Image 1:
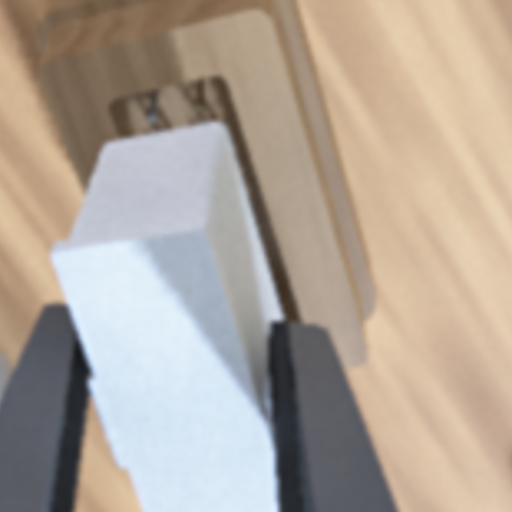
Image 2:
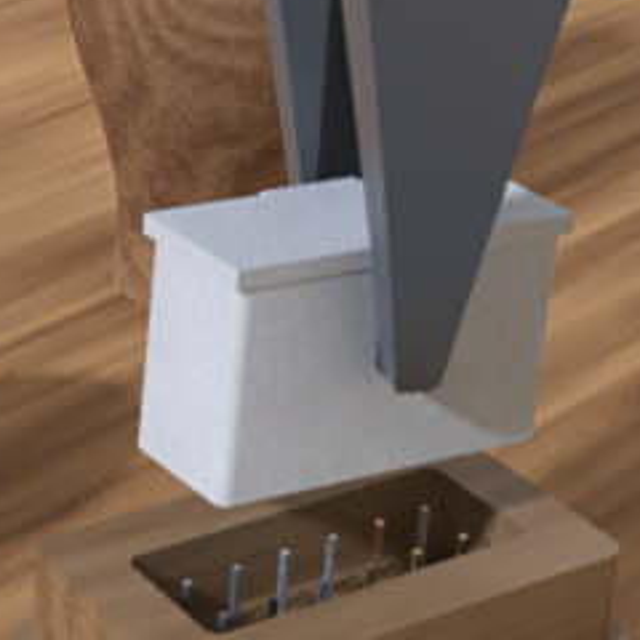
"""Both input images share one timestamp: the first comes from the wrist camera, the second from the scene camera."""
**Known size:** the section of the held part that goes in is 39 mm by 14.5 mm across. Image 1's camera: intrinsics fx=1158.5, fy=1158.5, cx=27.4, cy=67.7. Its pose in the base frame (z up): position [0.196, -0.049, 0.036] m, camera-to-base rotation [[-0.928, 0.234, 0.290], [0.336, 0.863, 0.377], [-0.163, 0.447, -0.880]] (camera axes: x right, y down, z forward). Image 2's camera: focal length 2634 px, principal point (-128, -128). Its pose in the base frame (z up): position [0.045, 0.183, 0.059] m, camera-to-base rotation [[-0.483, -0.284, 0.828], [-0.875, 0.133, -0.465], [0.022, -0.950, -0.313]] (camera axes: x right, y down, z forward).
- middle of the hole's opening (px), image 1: (209, 221)
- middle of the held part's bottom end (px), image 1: (207, 277)
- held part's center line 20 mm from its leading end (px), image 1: (189, 388)
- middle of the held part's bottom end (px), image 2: (337, 442)
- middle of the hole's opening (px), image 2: (329, 546)
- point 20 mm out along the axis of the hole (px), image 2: (344, 368)
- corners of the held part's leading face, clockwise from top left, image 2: (132, 445), (442, 382), (538, 440), (219, 511)
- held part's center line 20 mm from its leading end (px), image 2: (358, 253)
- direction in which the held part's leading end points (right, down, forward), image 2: [-0.06, 0.97, 0.24]
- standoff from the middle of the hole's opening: 11.7 mm
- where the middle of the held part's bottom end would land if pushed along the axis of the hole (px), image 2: (328, 546)
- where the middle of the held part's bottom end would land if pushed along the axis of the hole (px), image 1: (209, 221)
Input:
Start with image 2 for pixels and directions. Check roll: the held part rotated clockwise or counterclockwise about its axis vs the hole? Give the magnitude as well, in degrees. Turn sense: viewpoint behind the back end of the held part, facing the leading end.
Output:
clockwise, 0.7 degrees
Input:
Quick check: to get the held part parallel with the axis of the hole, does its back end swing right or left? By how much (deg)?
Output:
left, 1.1 degrees
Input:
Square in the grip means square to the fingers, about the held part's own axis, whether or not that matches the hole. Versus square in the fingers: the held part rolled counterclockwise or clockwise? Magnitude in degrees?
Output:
counterclockwise, 18.8 degrees
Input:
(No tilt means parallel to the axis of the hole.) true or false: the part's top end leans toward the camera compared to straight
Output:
false
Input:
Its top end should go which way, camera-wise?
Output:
Toward the camera.
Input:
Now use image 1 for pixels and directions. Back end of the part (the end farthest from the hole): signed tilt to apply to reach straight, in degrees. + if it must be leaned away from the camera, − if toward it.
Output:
2.8°
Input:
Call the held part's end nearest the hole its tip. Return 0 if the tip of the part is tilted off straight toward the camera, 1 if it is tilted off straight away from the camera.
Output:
1
